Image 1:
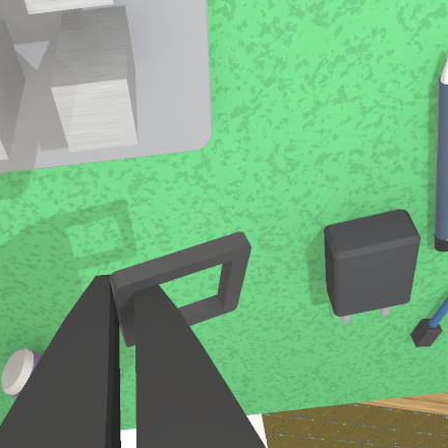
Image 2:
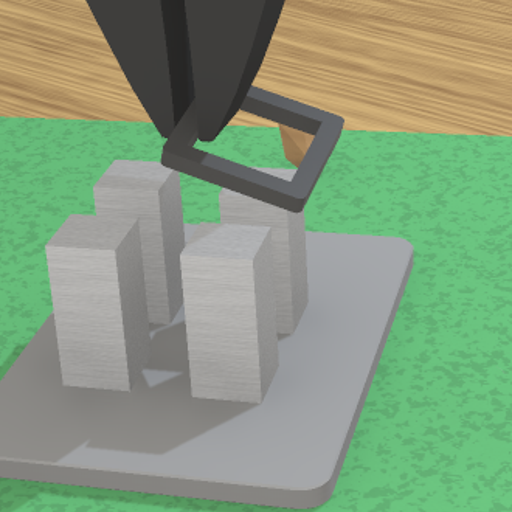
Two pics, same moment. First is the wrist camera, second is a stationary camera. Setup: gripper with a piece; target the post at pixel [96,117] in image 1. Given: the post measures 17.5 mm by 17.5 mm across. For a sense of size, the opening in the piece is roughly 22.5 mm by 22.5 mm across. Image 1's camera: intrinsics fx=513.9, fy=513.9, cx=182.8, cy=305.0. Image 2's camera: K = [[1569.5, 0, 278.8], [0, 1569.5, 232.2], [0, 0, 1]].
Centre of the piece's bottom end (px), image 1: (177, 286)
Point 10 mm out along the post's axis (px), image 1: (95, 142)
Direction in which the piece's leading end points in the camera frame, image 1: [-0.37, -0.83, 0.42]
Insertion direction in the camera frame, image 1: [-0.08, -0.79, 0.61]
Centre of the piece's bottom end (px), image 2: (252, 148)
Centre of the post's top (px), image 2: (226, 240)
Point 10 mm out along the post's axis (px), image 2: (223, 202)
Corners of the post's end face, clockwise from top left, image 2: (200, 222), (271, 226), (252, 259), (179, 254)
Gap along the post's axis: 35.0 mm
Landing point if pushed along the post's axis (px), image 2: (261, 295)
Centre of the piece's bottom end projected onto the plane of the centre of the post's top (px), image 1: (168, 190)
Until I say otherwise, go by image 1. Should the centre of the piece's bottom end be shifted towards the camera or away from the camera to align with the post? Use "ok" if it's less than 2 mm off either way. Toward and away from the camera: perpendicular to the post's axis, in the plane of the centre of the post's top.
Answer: Towards
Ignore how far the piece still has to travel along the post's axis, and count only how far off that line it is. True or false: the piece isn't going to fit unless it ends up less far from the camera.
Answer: True
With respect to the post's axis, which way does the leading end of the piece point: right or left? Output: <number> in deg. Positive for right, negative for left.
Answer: -17.8
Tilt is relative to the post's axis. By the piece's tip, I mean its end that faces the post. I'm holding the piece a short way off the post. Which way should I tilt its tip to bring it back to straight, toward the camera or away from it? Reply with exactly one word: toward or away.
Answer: away
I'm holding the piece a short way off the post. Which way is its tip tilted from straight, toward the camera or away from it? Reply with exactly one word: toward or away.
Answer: toward
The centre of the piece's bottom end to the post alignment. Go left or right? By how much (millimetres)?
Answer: Left, 17.9 mm
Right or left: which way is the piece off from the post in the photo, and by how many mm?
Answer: Right, 17.9 mm
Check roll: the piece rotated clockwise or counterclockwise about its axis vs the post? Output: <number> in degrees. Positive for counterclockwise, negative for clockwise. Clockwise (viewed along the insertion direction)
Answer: -3.3
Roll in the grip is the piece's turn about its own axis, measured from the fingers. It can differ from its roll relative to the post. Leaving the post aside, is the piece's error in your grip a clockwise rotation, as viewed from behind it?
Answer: Yes
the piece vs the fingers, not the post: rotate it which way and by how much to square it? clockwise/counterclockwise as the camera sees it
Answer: counterclockwise, 1.6°
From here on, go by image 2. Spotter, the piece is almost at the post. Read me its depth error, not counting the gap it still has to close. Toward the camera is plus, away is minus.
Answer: +27.9 mm
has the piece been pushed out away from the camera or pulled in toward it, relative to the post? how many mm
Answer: pulled in toward the camera, 27.9 mm
